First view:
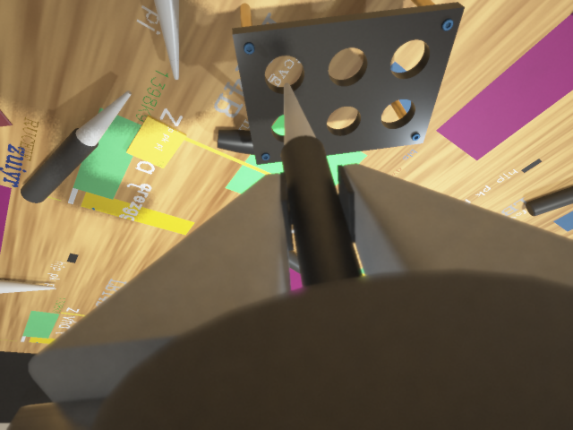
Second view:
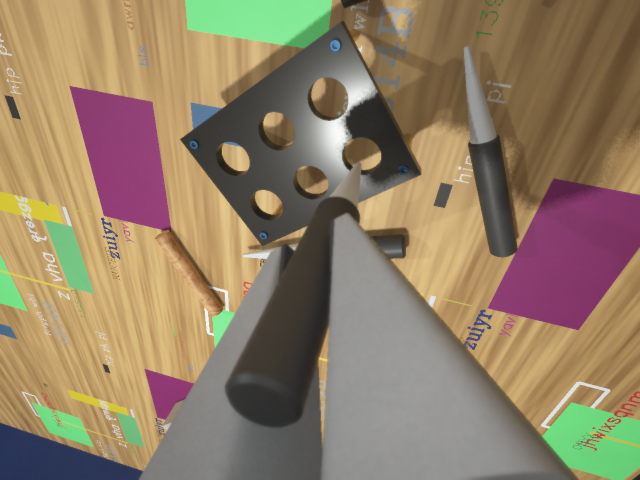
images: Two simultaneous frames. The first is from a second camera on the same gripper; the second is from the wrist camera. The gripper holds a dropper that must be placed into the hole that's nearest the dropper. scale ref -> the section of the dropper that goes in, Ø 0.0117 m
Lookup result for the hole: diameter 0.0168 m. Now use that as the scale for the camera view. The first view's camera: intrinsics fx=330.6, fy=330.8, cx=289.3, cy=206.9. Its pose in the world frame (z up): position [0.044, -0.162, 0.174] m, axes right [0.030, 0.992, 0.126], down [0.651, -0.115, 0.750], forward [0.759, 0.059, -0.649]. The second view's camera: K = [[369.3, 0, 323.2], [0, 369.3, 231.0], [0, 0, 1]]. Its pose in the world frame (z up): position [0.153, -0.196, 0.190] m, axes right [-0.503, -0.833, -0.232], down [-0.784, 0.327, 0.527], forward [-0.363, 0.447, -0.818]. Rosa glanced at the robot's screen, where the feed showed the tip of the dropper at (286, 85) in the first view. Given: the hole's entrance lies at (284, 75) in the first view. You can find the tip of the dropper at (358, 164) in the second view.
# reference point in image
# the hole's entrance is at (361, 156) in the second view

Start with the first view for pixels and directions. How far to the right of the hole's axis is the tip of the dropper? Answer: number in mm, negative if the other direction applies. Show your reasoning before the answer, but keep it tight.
Tip at (286, 85), hole at (284, 75)
Gap along the axis ≈ 8.6 mm
Pushed straight in, it lands at (284, 75)
Its miss has a component of 0.2 px to the left
Scale that way ≈ 2.39 px/mm
Offset = 0.2 / 2.39 = 0.1 mm
So: -0.1
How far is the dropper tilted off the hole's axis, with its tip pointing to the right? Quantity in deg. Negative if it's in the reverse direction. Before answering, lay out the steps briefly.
Tip at (286, 85)
50 mm back along its center line: (306, 169)
If it were straight, that would be at (306, 169)
The difference has a component of 0.1 px to the left
At about 3.29 px/mm, that's 0.1 / 3.29 = 0.0 mm
Its rear end leans asin(0.0 / 50) = 0° that way
So: 0
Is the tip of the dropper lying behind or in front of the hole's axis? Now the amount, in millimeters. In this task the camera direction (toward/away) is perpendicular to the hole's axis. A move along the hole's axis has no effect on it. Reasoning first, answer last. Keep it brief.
The first view: tip at (286, 85), hole at (284, 75)
The second view: tip at (358, 164), hole at (361, 156)
Let g be the gap along the axis, d the offset away from the first view's camera, and s the offset to the right in the first view
s ≈ -0.1 mm
In the first view it looks 3.8 mm out along the axis: 0.47 g + 0.88 d = 3.8
In the second view it looks 3.4 mm out along the axis: 0.38 g - 0.47 d + 0.79 s = 3.4
Solving: g = 8.7 mm, d = -0.3 mm
So: in front, 0.3 mm
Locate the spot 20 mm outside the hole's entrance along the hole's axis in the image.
(290, 101)
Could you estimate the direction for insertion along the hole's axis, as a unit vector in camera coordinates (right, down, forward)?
[-0.13, -0.75, 0.65]
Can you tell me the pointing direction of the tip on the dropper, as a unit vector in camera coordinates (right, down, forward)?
[-0.13, -0.75, 0.65]
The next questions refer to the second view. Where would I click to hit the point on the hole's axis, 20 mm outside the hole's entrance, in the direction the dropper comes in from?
(353, 175)
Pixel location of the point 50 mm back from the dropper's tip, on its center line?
(332, 229)
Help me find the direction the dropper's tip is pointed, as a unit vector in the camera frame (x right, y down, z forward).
[0.23, -0.53, 0.82]
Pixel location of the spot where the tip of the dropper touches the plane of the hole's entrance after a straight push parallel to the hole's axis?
(361, 157)
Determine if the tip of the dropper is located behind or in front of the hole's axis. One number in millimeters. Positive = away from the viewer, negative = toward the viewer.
+0.1
